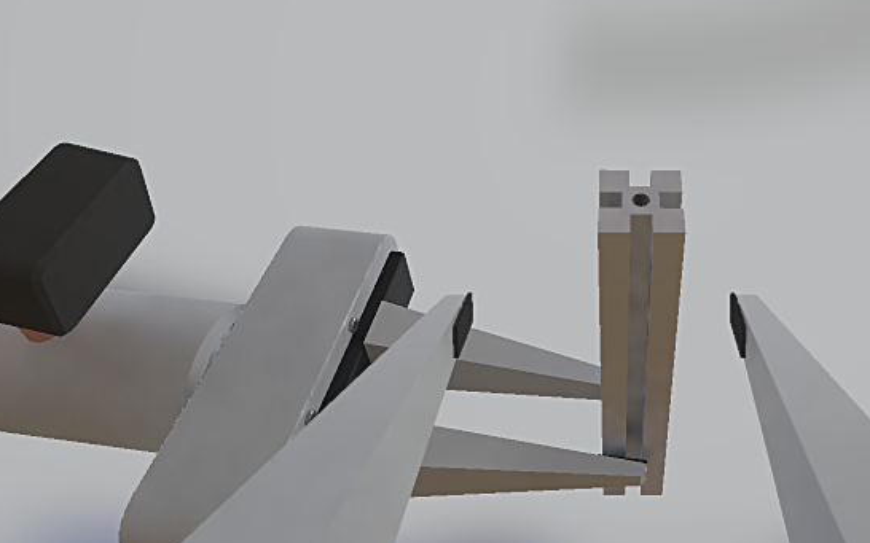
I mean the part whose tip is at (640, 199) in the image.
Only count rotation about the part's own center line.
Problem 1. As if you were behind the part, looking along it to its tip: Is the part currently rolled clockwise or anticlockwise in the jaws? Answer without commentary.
clockwise
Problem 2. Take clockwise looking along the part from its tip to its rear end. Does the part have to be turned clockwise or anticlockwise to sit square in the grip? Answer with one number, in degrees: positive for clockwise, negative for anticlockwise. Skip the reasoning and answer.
7
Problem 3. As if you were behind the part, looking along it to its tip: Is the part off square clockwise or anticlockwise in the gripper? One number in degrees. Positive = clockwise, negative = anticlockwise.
7
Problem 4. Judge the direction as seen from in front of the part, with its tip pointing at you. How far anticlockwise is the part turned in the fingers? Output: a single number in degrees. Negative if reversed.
7
